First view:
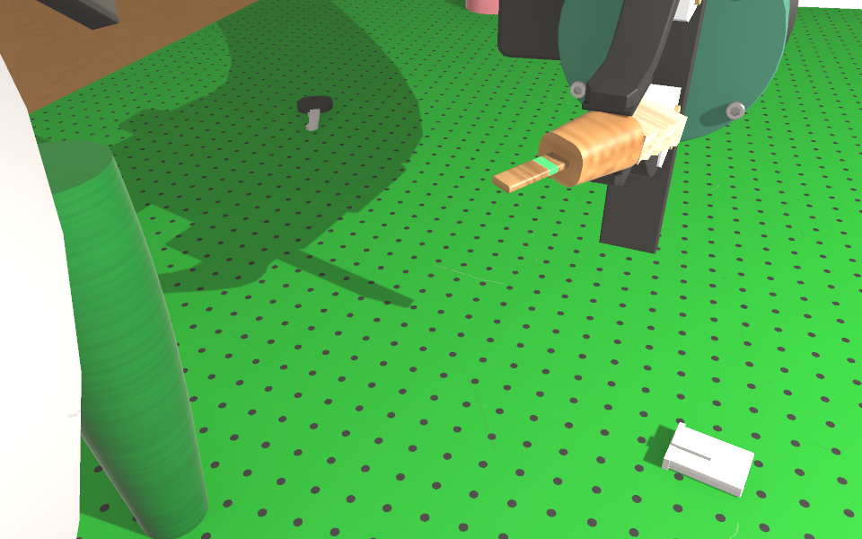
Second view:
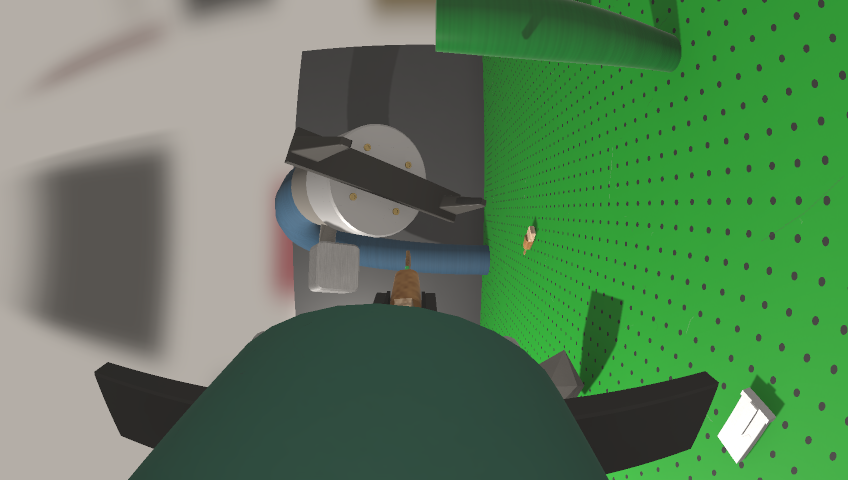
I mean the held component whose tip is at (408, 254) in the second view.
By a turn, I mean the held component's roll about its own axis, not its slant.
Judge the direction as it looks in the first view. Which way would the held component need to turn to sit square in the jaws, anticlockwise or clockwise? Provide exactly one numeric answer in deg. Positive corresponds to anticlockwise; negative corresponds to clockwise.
7.3
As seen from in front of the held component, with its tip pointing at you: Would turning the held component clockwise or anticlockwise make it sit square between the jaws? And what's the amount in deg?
7.3° anticlockwise
